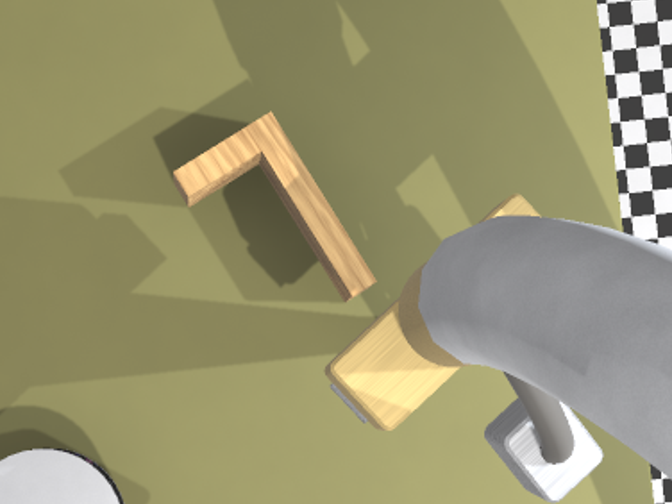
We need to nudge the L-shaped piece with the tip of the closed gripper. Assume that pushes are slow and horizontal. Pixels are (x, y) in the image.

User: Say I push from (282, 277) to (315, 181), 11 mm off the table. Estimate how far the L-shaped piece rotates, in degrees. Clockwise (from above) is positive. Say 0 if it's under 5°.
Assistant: -37
